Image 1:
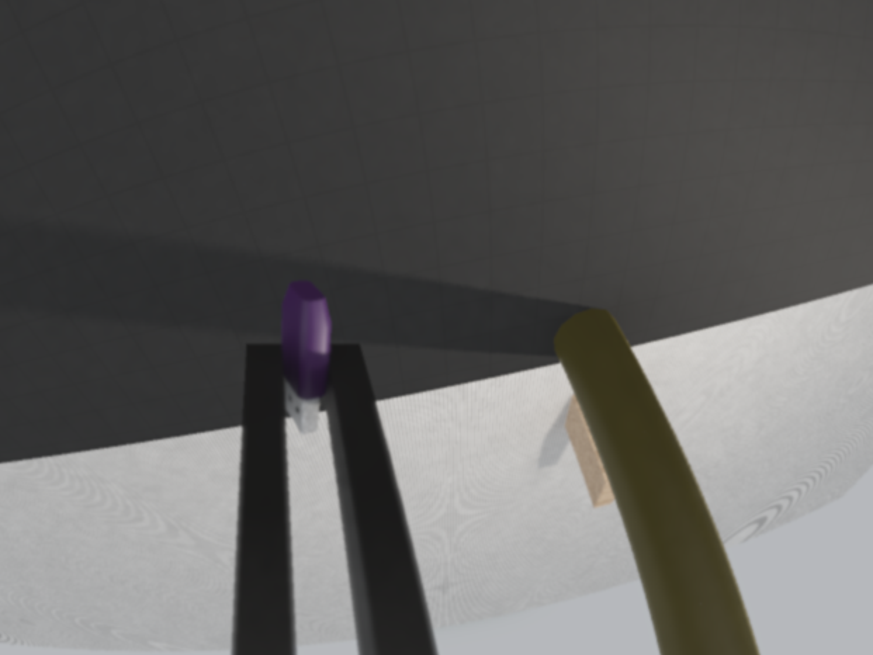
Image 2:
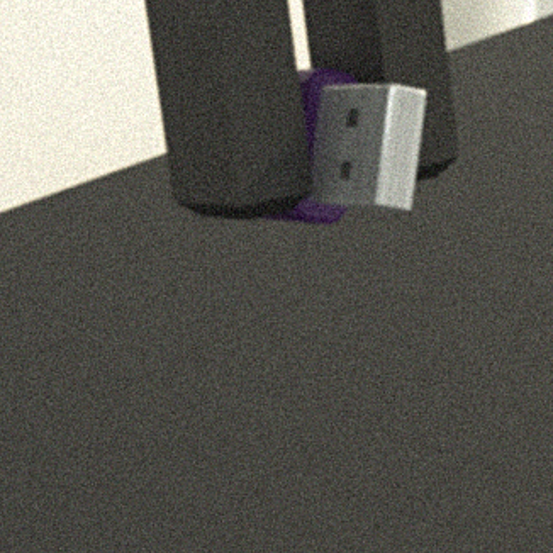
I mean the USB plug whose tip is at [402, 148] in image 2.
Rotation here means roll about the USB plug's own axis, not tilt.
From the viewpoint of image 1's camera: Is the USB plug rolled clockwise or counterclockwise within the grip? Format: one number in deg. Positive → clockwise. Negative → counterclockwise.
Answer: -18

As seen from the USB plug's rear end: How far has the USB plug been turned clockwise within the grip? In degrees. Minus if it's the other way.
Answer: -18

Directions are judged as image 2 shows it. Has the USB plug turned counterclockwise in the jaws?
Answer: no
